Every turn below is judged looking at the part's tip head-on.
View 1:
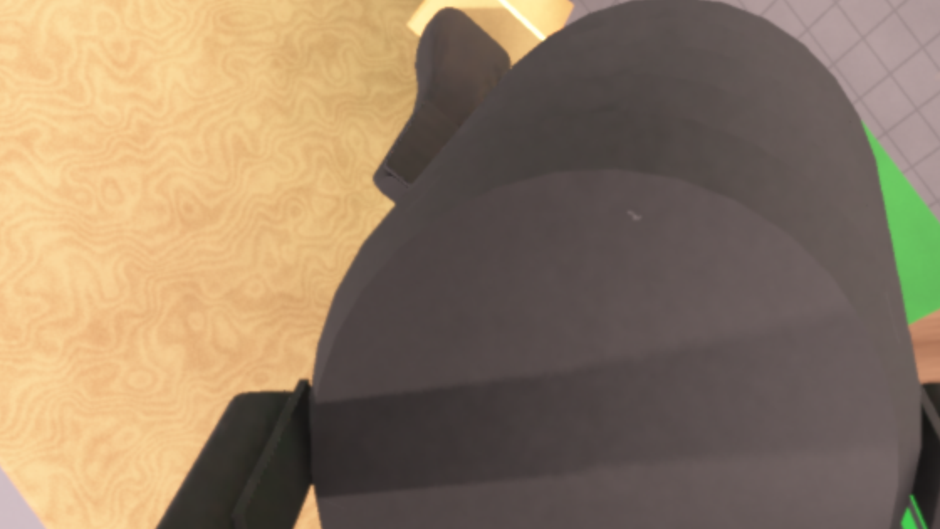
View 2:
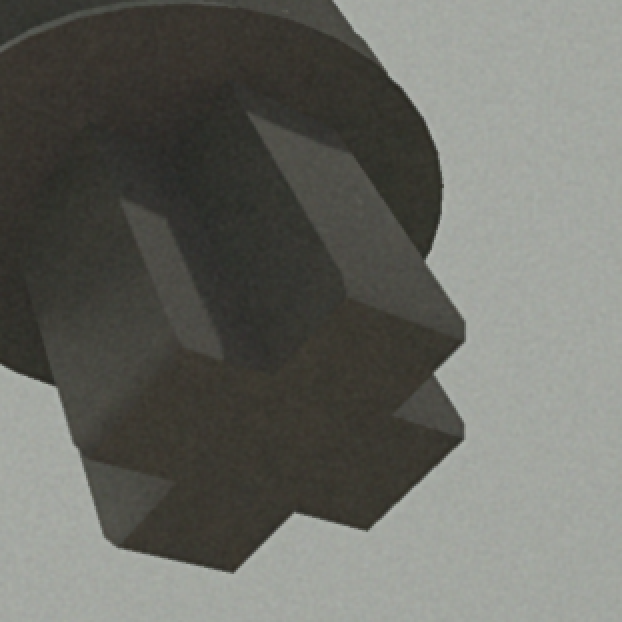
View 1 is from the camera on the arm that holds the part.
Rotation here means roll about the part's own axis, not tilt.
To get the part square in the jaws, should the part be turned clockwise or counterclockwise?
Clockwise
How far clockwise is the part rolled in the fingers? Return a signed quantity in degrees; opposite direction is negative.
-12.8
